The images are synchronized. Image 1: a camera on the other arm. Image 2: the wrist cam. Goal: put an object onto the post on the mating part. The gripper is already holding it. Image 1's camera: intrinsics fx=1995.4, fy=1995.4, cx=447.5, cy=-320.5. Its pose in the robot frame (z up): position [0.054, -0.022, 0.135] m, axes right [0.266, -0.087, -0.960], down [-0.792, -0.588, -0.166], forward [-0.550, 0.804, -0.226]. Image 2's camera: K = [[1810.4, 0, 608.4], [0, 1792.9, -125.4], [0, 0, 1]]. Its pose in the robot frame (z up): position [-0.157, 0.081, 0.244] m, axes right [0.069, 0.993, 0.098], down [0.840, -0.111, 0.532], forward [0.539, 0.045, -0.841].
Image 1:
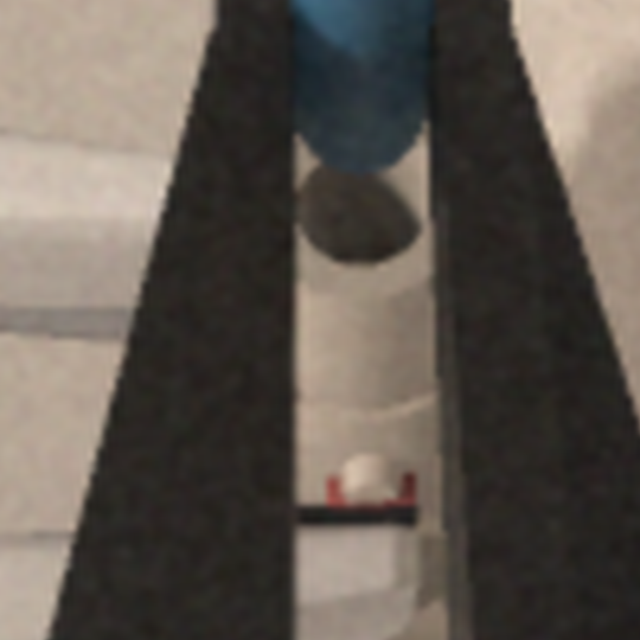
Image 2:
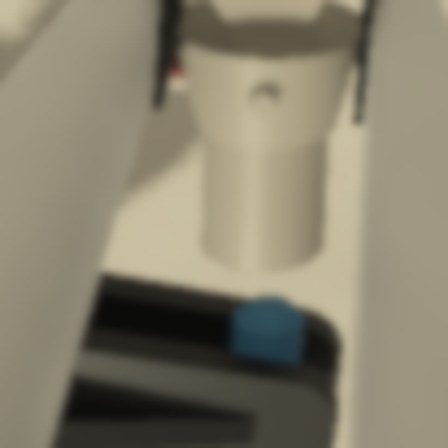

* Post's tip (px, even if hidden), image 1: (360, 126)
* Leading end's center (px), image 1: (362, 204)
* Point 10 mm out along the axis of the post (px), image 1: (358, 209)
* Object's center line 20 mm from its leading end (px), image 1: (368, 362)
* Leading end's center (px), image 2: (262, 245)
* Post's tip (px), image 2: (270, 306)
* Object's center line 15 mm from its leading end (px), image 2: (267, 106)
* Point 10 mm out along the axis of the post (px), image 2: (278, 218)
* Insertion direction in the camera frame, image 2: [-0.14, 0.95, 0.30]
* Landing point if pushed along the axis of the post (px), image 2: (257, 304)
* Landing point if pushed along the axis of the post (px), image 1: (363, 147)
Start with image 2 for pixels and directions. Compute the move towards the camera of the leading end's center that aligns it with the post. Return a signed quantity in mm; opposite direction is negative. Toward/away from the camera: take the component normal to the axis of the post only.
0.2
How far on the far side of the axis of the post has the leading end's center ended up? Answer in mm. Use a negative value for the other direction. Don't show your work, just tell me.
0.2
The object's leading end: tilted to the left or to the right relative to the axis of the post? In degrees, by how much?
Right, 2.9°
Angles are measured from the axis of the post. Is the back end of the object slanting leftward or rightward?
It slants leftward.
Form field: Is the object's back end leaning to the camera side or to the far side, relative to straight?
The back end leans 1.5° to the far side.
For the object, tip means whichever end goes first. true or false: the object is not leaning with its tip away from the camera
true
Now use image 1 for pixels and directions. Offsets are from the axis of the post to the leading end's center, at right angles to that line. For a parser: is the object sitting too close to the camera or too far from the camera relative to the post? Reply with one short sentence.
It is too close to the camera.
